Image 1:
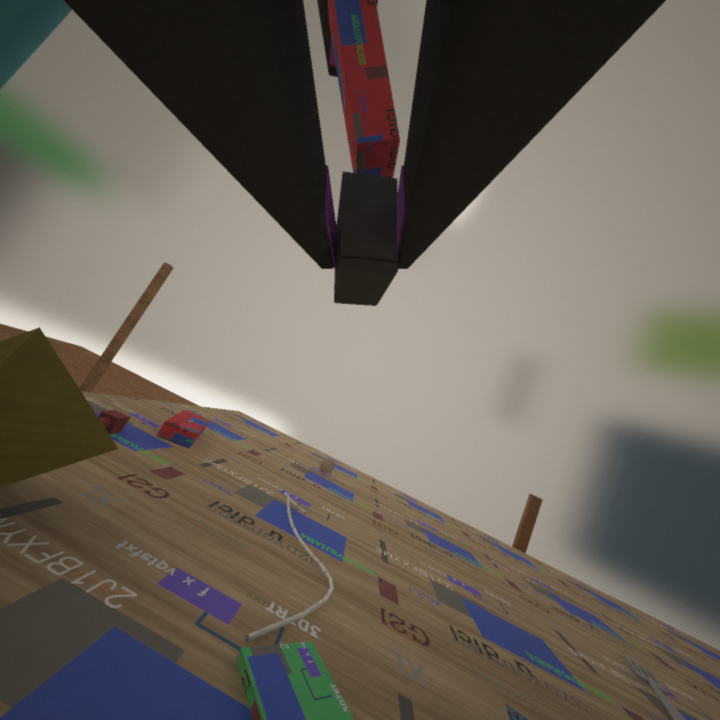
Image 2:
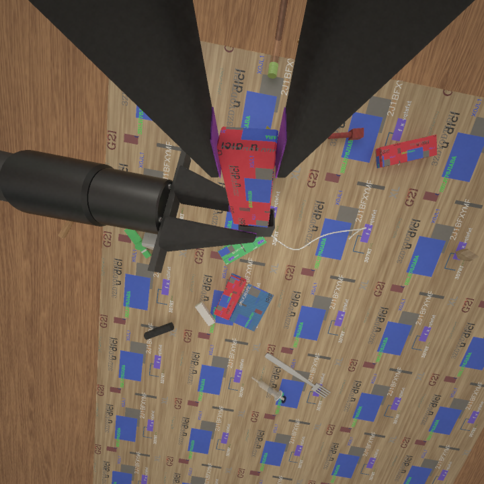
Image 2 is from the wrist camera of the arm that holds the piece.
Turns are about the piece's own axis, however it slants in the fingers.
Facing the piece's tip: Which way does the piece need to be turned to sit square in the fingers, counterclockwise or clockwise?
Clockwise
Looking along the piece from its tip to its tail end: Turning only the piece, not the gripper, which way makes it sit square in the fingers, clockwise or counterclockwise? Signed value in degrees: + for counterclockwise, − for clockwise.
-8
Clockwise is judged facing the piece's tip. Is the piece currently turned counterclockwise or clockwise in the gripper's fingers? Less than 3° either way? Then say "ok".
Counterclockwise
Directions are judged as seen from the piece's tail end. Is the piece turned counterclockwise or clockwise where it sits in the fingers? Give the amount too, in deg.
Clockwise, 8°
